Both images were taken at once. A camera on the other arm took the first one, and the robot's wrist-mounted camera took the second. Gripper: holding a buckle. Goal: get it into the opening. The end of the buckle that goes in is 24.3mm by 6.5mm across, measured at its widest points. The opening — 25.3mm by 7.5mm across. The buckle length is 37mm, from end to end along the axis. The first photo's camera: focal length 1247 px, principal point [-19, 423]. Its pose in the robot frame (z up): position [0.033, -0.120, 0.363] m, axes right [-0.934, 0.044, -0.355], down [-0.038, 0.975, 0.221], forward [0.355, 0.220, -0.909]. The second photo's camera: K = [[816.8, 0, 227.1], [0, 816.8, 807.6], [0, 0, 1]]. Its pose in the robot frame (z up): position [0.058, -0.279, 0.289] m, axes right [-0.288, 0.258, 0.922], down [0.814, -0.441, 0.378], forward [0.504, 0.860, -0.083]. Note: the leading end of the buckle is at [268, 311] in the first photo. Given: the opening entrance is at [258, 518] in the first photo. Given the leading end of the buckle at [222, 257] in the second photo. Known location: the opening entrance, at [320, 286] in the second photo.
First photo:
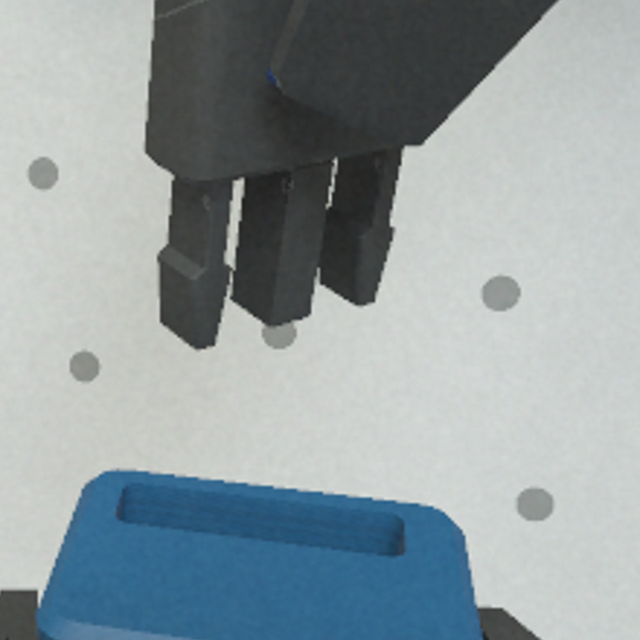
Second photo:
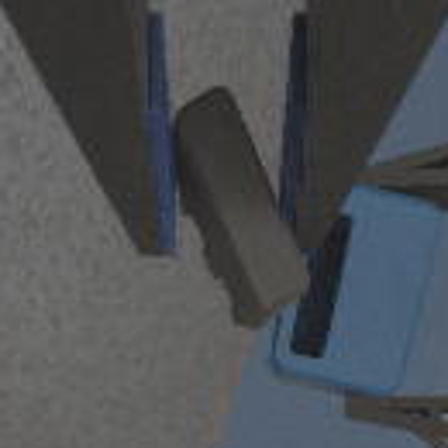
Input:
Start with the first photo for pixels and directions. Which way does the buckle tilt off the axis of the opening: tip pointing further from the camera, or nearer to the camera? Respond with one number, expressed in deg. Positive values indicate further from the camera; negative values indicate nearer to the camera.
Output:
6
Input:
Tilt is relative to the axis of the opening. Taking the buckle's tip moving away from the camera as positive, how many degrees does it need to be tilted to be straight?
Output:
-6°
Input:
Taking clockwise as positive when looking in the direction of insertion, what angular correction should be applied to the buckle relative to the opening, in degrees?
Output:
41°
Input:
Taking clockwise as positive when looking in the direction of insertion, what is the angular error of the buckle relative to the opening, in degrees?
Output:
-41°
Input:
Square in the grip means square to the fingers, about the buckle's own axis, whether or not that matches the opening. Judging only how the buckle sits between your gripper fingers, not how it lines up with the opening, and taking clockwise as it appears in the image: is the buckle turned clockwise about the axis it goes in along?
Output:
No
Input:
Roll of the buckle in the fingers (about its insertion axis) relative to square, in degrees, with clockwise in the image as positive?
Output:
-29°
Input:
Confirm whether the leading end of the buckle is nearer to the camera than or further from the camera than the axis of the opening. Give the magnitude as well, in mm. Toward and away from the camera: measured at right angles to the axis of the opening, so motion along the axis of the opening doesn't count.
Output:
further, 20 mm
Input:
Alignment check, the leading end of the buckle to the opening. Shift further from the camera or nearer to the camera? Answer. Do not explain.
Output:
nearer
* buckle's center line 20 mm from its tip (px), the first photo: [296, 116]
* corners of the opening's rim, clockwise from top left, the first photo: [125, 481], [403, 514], [407, 558], [112, 521]
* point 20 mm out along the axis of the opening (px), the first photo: [281, 310]
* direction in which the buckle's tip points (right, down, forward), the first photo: [0.00, 0.84, 0.55]
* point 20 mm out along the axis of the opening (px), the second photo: [330, 266]
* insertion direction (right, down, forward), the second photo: [0.02, -0.41, 0.91]
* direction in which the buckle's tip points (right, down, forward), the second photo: [-0.09, -0.40, 0.91]
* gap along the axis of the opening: 12 mm
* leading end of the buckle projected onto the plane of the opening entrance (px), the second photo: [224, 270]
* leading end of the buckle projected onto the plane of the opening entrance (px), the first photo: [257, 422]
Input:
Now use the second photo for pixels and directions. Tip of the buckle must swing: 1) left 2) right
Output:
2
